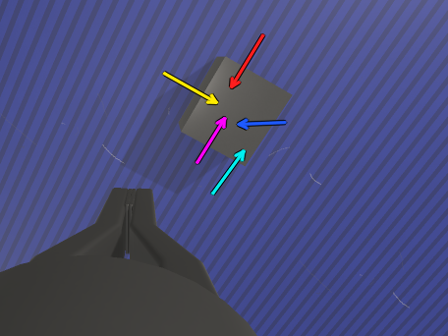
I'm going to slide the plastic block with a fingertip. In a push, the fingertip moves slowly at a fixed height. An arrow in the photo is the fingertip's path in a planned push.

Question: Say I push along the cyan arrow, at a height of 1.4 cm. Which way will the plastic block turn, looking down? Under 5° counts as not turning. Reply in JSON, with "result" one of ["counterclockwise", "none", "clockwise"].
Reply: {"result": "counterclockwise"}

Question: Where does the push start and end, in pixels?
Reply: From (212, 193) to (243, 151)
